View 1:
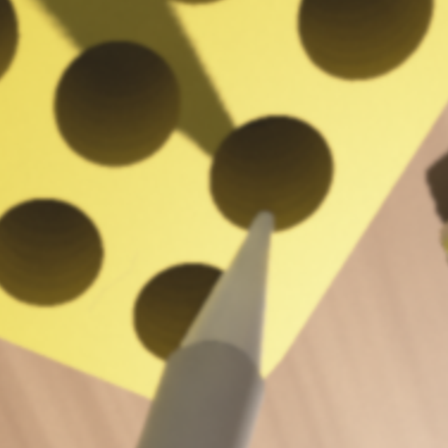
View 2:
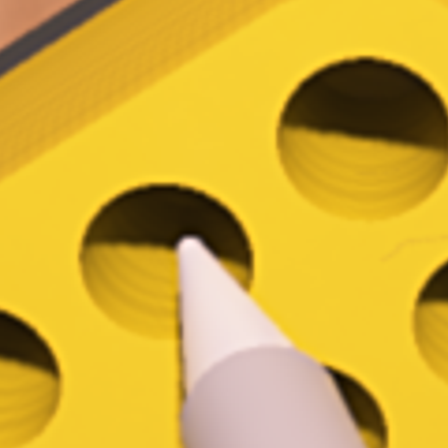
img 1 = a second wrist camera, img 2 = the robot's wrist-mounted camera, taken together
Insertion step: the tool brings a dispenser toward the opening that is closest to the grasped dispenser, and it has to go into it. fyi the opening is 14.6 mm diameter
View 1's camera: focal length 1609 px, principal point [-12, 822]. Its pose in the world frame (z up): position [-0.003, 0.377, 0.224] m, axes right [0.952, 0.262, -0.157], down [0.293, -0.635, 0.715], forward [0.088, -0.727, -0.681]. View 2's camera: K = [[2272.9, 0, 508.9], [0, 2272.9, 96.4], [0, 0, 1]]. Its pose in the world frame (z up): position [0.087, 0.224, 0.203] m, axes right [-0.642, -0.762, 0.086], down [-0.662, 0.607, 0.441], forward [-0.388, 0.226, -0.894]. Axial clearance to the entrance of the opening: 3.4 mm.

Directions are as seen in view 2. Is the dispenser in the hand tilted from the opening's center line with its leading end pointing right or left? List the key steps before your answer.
Leading end at [189, 249]
30 mm back along its center line: [264, 426]
If it were straight, that would be at [145, 433]
The difference has a component of 113.0 px right
At about 14.45 px/mm, that's 113.0 / 14.45 = 7.8 mm
Its back end leans asin(7.8 / 30) = 15° that way, so its leading end points left
Final answer: left
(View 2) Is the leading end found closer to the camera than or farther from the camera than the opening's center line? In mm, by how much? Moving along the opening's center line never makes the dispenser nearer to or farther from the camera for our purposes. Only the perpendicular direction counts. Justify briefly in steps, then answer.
View 2: leading end at [189, 249], opening at [167, 262]
View 1: leading end at [264, 219], opening at [271, 175]
Let g be the gap along the axis, d the offset away from view 2's camera, and s the offset to the right in view 2
s ≈ 1.6 mm
In view 2 it looks -1.4 mm out along the axis: 0.44 g + 0.9 d - 0.01 s = -1.4
In view 1 it looks 4.6 mm out along the axis: 0.46 g - 0.88 d + 0.09 s = 4.6
Solving: g = 3.5 mm, d = -3.2 mm
Final answer: closer, 3.2 mm
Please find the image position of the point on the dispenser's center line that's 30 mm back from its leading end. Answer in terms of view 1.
[210, 392]
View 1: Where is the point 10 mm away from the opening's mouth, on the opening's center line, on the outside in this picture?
[275, 219]
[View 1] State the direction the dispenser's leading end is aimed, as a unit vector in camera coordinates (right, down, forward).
[0.28, -0.81, 0.51]
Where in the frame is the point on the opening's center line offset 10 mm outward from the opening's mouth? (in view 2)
[153, 316]
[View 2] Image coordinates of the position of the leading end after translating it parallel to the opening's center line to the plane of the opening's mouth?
[194, 232]
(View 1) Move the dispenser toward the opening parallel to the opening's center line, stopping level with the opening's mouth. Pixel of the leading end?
[263, 205]
